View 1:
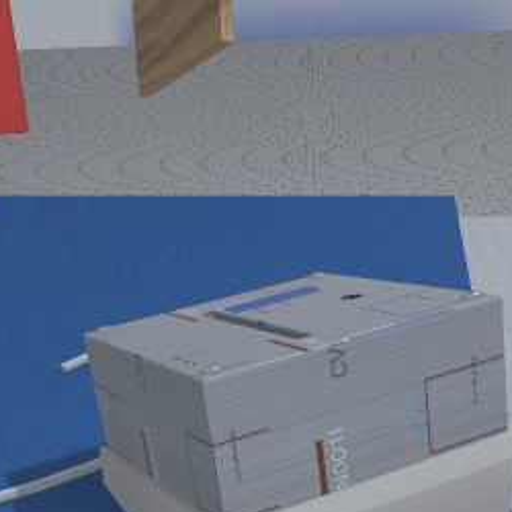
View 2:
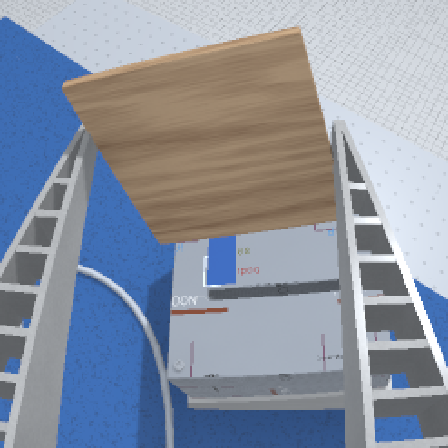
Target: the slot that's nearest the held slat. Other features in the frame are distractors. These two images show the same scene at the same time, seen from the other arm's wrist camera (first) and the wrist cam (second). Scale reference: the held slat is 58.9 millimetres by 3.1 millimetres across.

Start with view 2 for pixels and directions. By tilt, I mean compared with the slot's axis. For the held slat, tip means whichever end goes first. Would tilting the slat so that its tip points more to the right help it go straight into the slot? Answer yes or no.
no
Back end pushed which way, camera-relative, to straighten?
Toward the camera.
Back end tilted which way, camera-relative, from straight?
Away from the camera.
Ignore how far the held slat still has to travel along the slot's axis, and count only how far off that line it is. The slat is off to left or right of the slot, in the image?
Left
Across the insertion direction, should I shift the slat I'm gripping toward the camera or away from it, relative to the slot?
I should shift it away from the camera.
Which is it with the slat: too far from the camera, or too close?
Too close to the camera, 8.7 mm.
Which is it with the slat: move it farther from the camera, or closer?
Move it farther from the camera, 8.7 mm.
